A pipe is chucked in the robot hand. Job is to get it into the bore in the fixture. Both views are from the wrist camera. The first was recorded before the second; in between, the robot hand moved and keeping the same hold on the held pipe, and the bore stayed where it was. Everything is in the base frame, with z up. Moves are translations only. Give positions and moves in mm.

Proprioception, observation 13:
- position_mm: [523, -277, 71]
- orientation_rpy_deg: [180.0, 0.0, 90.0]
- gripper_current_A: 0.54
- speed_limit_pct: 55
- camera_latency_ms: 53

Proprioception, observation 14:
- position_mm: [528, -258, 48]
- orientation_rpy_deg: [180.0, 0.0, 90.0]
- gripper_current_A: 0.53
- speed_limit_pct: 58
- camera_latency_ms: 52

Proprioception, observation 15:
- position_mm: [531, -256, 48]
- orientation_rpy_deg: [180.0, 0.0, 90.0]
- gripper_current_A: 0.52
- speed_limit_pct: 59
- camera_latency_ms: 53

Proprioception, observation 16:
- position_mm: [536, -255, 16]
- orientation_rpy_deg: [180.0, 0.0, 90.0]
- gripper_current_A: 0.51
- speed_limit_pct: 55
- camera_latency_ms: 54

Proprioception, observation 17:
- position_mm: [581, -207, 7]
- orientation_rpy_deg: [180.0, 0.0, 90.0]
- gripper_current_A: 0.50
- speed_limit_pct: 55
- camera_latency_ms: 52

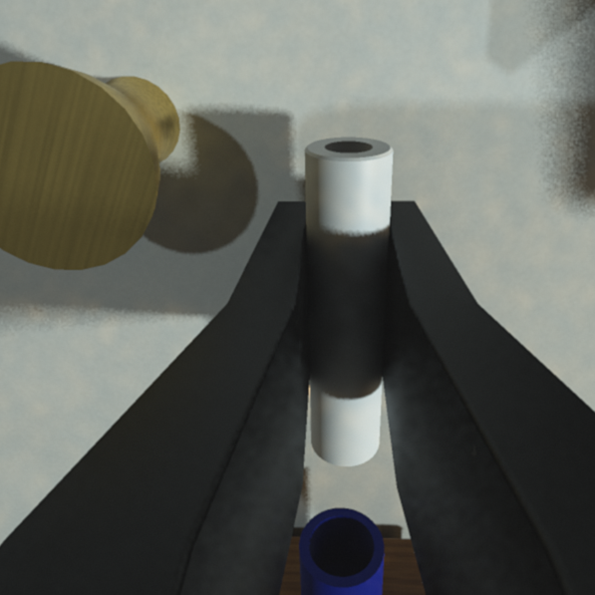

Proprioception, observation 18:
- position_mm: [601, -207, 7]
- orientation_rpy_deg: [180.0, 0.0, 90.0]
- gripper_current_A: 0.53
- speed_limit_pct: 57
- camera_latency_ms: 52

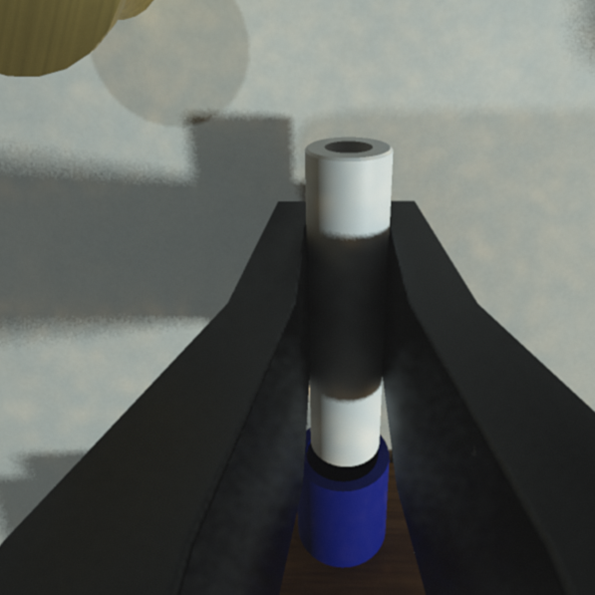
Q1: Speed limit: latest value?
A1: 57%

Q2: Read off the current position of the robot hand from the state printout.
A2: [601, -207, 7]

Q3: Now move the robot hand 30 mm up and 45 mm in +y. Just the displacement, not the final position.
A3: [0, 45, 30]
